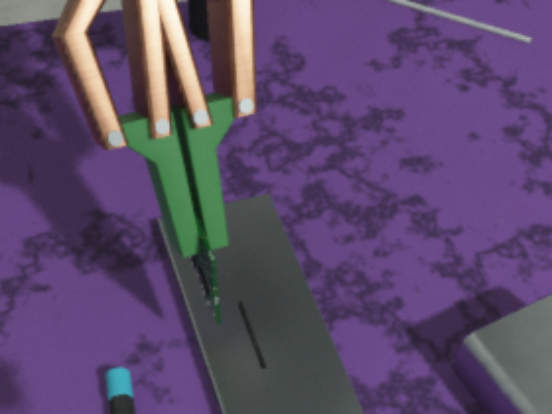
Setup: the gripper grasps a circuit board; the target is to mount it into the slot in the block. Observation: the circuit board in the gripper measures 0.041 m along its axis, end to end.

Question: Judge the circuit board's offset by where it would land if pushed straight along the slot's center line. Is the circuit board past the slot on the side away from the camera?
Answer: Yes
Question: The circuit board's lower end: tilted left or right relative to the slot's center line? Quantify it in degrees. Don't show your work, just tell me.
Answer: 2 degrees right
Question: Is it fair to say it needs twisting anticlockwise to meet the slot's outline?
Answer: No
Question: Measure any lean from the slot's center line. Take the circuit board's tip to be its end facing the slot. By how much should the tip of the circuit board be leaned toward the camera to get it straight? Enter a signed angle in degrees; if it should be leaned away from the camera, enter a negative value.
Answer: 3°
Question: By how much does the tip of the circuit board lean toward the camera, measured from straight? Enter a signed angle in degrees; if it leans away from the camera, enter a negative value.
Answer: -3°
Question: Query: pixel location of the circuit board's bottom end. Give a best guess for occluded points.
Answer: (204, 289)
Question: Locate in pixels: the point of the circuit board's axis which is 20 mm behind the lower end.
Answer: (200, 258)
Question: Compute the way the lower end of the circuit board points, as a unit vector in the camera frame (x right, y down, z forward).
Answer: [0.05, 0.43, 0.90]
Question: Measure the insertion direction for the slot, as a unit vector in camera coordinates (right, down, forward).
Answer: [0.01, 0.48, 0.88]
